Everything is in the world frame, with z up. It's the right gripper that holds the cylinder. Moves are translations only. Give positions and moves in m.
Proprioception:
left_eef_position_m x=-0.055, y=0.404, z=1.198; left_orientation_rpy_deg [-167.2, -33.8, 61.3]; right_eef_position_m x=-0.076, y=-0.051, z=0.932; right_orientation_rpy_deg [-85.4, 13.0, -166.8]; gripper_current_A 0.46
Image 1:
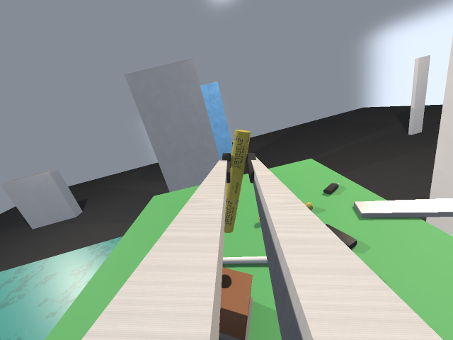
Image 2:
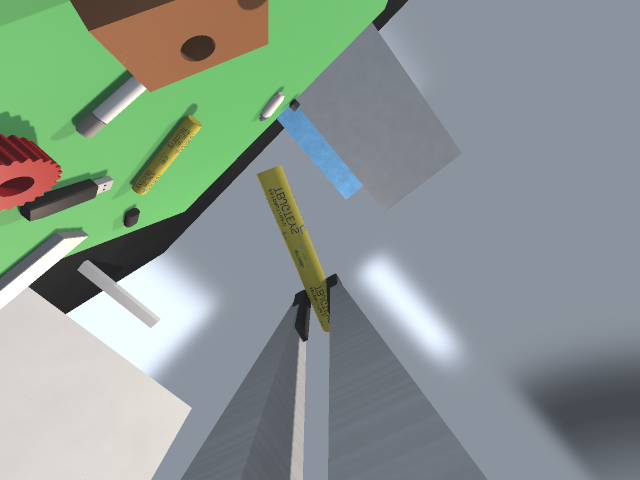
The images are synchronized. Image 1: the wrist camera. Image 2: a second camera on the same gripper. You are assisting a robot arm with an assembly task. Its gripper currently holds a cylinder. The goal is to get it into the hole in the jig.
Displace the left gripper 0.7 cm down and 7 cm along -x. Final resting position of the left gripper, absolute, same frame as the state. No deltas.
x=-0.125, y=0.404, z=1.191
